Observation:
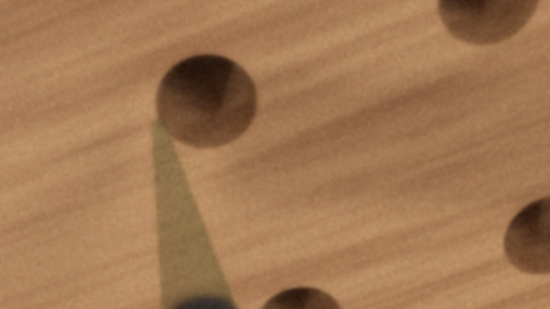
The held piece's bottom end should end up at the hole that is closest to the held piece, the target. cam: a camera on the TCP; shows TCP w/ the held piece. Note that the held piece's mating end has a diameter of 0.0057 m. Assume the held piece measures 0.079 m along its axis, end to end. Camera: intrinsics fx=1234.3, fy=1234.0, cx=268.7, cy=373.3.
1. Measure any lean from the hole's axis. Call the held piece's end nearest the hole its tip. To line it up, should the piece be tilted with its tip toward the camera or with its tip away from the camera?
Tilt it 8° with its tip away from the camera.

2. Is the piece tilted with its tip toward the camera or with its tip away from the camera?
It's tilted 8° with its tip toward the camera.

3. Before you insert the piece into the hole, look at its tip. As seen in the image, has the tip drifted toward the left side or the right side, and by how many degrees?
The left side, 4 degrees

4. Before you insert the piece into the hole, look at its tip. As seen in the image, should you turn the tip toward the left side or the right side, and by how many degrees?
The right side, 4 degrees

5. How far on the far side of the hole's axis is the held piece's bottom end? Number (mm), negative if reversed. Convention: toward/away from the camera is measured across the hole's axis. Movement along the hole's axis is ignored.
-2

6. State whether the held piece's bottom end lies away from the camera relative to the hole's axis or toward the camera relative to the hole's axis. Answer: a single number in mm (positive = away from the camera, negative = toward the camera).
-2
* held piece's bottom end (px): [158, 123]
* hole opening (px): [206, 102]
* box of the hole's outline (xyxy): [155, 53, 257, 148]
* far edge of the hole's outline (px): [211, 148]
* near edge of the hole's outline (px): [201, 54]
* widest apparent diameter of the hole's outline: 102 px
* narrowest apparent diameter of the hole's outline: 94 px
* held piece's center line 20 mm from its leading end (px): [188, 265]
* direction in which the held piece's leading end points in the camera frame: [-0.18, -0.70, 0.69]
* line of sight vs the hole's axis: 25°
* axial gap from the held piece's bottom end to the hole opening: 7 mm
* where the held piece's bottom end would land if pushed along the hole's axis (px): [155, 92]
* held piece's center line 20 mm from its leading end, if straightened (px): [168, 237]
